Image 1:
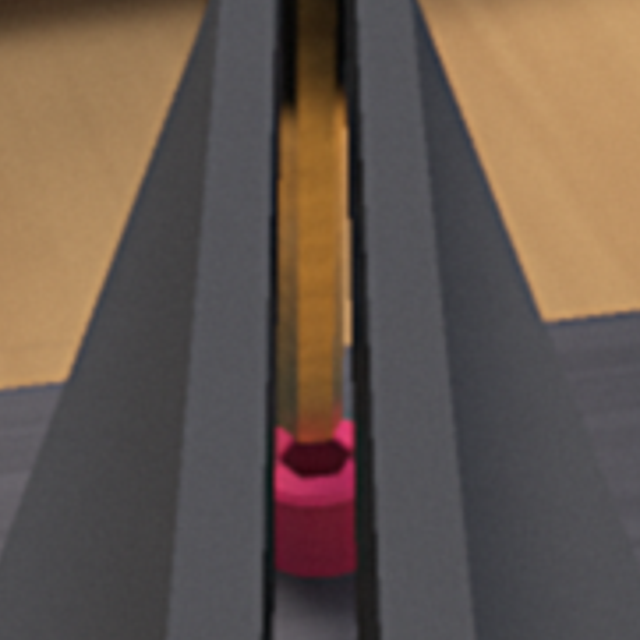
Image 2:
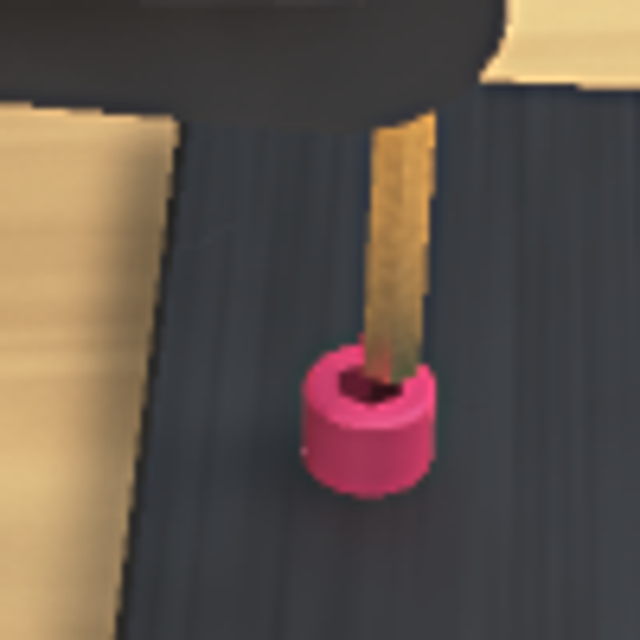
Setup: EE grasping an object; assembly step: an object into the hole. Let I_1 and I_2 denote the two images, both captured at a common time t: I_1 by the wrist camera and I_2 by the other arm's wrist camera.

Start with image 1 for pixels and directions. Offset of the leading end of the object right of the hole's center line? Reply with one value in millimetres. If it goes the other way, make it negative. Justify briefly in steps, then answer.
Bottom at [310, 426], hole at [315, 455]
Gap along the axis ≈ 1.3 mm
Pushed straight in, it lands at [311, 443]
Its miss has a component of 3.0 px left
Scale that way ≈ 16.74 px/mm
Offset = 3.0 / 16.74 = 0.2 mm
Final answer: -0.2
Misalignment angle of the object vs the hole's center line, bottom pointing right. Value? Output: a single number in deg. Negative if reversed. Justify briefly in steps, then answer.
Bottom at [310, 426]
20 mm back along its center line: [310, 141]
If it were straight, that would be at [292, 143]
The difference has a component of 19.0 px right
At about 17.7 px/mm, that's 19.0 / 17.7 = 1.1 mm
Its back end leans asin(1.1 / 20) = 3° that way, so its bottom points left
Final answer: -3
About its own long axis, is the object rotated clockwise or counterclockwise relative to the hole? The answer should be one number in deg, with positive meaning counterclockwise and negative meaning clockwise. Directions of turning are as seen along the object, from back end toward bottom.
+3
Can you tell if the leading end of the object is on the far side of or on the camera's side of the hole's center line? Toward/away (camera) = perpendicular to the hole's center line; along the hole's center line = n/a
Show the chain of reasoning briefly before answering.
Image 1: bottom at [310, 426], hole at [315, 455]
Image 2: bottom at [390, 366], hole at [370, 382]
Let g be the gap along the axis, d the offset away from image 1's camera, and s the offset to the right in image 1
s ≈ -0.2 mm
In image 1 it looks 1.7 mm out along the axis: 0.78 g + 0.63 d = 1.7
In image 2 it looks 1.2 mm across the axis (right is positive): 1.0 d - 0.1 s = 1.2
Solving: g = 1.2 mm, d = 1.2 mm
Final answer: Far side
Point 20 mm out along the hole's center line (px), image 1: [297, 174]
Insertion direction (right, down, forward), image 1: [0.05, 0.88, 0.46]
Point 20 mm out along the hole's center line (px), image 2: [383, 122]
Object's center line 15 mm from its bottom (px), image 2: [401, 181]
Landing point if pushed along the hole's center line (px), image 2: [389, 382]
